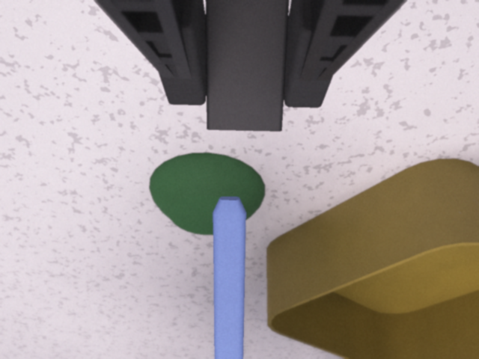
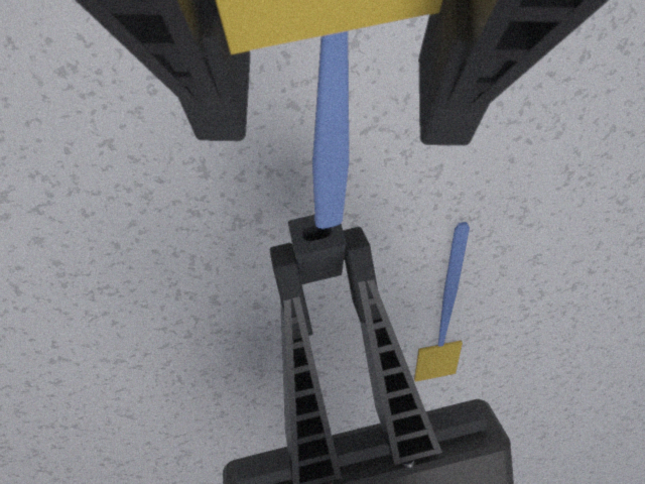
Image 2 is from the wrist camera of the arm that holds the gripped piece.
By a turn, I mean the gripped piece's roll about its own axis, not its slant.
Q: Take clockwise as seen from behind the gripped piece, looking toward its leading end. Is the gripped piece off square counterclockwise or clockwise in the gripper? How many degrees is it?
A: Counterclockwise, 14 degrees
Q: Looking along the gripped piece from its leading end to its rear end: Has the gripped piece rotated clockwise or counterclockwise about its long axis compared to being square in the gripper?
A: Clockwise
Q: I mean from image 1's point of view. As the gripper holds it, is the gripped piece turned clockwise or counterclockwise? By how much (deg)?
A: Clockwise, 14 degrees
